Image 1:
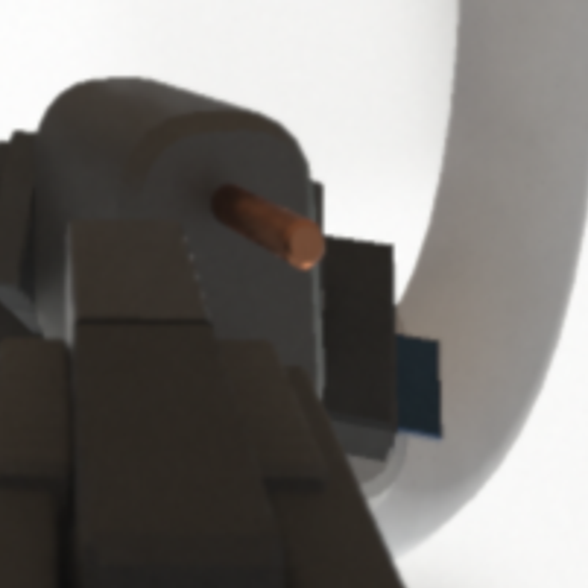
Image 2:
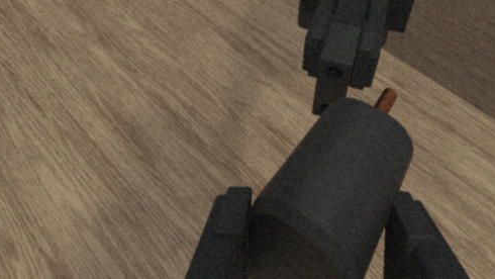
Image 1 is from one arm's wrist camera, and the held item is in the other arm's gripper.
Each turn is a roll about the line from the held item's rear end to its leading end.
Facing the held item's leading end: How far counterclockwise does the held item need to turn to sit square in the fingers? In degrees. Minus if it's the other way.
-6

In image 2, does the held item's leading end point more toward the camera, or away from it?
Away
